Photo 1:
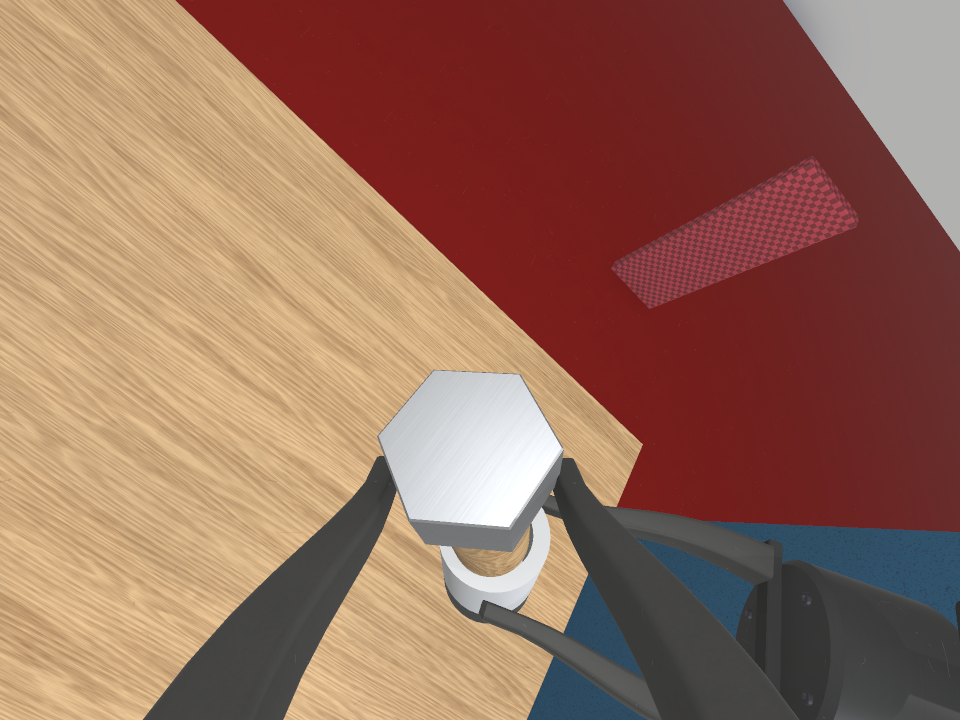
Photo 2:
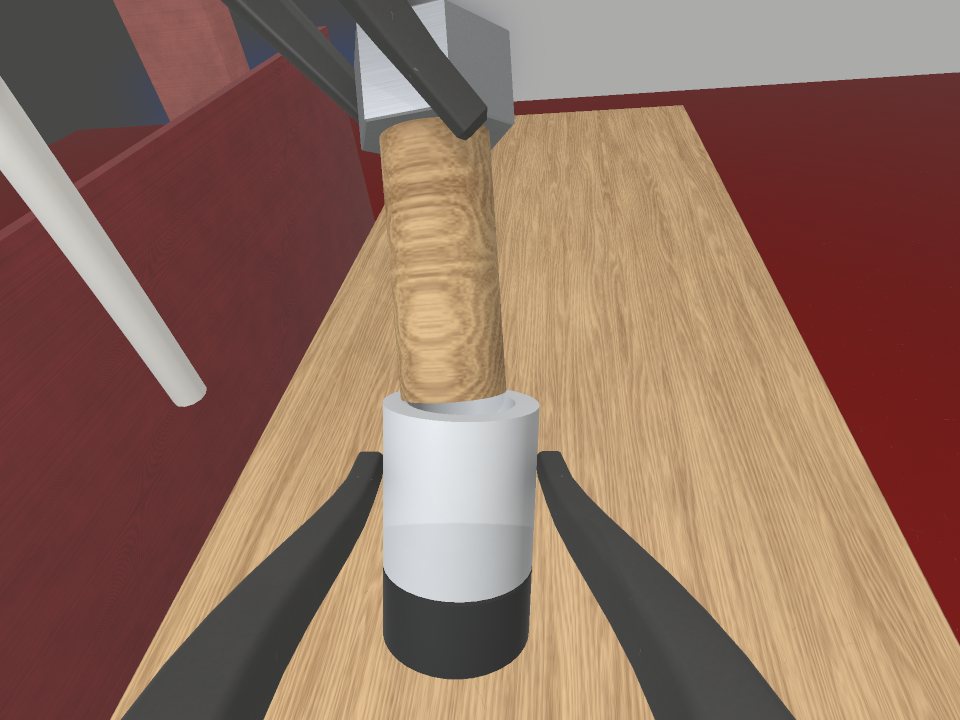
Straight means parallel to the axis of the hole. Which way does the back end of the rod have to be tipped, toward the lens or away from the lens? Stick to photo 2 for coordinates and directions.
Toward the lens

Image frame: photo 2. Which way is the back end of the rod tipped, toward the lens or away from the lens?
Away from the lens

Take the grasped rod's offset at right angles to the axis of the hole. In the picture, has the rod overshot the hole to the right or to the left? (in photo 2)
It has overshot to the left.

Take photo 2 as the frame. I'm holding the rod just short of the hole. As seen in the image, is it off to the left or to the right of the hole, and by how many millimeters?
To the left, 2.3 mm

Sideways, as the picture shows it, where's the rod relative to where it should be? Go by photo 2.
Too far left

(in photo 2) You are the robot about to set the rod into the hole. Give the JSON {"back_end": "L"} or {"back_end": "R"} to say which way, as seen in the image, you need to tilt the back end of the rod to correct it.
{"back_end": "R"}

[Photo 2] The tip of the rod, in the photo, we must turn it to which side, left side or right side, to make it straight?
left

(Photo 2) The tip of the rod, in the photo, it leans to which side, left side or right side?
right

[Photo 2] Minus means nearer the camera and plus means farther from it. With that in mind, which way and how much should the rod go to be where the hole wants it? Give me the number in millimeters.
-0.9 mm

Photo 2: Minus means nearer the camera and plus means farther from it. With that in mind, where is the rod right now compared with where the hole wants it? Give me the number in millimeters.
+0.9 mm
